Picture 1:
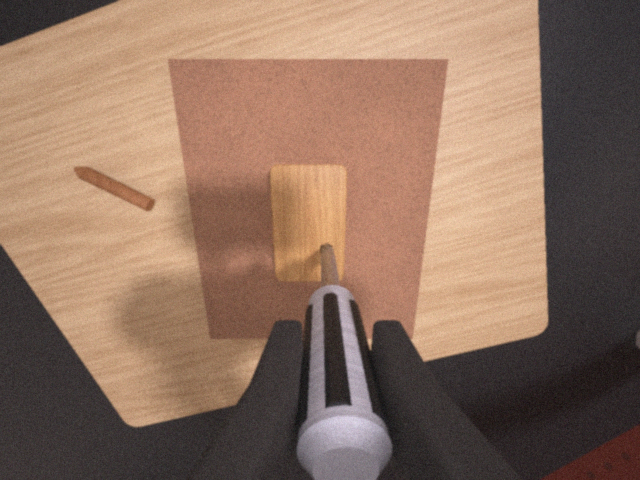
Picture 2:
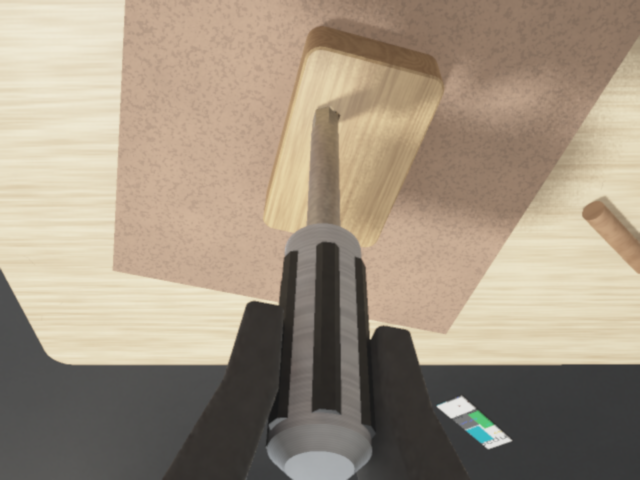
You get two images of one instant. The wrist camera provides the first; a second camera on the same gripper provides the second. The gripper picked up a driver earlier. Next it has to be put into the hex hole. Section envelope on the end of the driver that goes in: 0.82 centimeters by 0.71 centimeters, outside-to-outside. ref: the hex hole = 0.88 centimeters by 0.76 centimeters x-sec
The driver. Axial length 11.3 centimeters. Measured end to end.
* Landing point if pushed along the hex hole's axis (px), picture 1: (327, 250)
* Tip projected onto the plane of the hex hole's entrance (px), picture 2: (325, 115)
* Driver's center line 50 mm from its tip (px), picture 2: (323, 222)
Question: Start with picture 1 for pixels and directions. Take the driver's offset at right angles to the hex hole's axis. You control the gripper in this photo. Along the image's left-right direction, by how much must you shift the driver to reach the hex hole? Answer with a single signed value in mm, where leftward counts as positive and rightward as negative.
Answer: +0.6 mm
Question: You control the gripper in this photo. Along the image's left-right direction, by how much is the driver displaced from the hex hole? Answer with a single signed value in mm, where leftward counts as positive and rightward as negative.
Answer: -0.6 mm
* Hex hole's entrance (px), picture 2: (326, 118)
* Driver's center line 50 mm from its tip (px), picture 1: (330, 292)
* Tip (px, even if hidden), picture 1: (327, 251)
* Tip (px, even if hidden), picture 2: (325, 117)
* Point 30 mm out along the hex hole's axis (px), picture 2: (325, 174)
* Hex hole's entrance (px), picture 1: (326, 249)
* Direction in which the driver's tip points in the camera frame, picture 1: [0.00, -0.29, 0.96]
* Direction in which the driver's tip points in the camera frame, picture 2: [0.02, -0.67, 0.75]
